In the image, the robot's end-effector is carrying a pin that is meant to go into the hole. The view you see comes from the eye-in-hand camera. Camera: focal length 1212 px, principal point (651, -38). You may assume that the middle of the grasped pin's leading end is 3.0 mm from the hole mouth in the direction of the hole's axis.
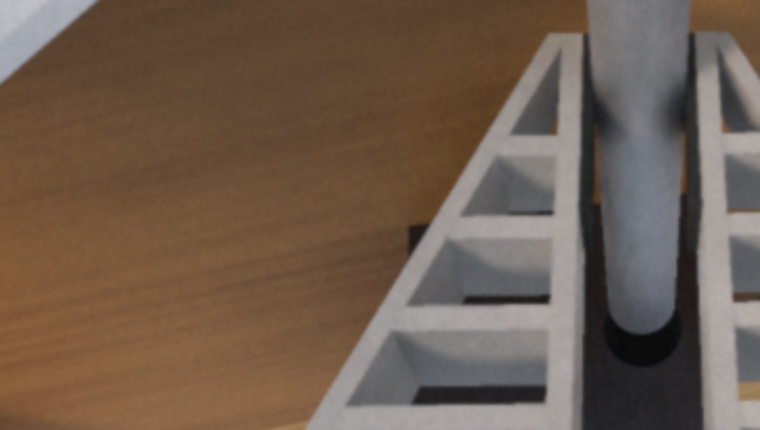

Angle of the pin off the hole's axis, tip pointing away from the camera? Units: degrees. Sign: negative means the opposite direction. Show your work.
Tip at (641, 300)
50 mm back along its center line: (639, 134)
If it were straight, that would be at (639, 134)
The difference has a component of 0.0 px towards the camera
At about 8.15 px/mm, that's 0.0 / 8.15 = 0.0 mm
Its rear end leans asin(0.0 / 50) = 0° that way
=> 0
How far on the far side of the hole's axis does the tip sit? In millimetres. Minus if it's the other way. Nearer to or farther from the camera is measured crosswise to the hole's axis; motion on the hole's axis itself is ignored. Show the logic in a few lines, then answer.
Tip at (641, 300), hole at (642, 328)
Gap along the axis ≈ 3.0 mm
Pushed straight in, it lands at (641, 308)
Its miss has a component of 19.6 px away from the camera
Scale that way ≈ 6.81 px/mm
Offset = 19.6 / 6.81 = 2.9 mm
=> 2.9
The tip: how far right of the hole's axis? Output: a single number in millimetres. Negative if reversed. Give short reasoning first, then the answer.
Tip at (641, 300), hole at (642, 328)
Gap along the axis ≈ 3.0 mm
Pushed straight in, it lands at (641, 308)
Its miss has a component of 0.9 px left
Scale that way ≈ 6.95 px/mm
Offset = 0.9 / 6.95 = 0.1 mm
=> -0.1
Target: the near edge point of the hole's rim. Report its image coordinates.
(642, 367)
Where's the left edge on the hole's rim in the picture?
(603, 328)
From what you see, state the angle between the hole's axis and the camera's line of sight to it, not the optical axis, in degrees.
19°
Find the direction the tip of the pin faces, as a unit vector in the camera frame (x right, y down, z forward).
[0.00, 0.59, 0.81]
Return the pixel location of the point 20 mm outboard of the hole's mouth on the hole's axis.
(642, 274)
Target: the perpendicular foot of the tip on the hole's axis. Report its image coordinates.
(642, 320)
